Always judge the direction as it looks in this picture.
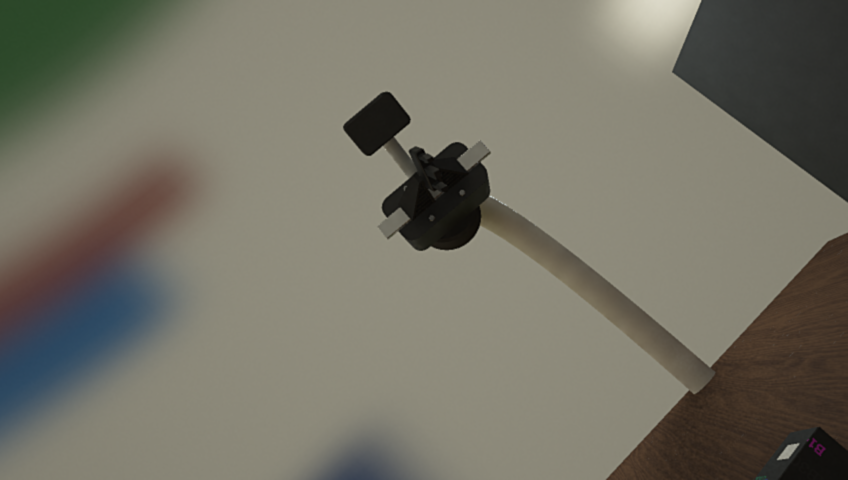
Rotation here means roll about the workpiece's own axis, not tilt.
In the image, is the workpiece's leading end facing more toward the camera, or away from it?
Toward
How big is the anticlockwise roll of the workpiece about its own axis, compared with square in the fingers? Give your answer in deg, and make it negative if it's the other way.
-12
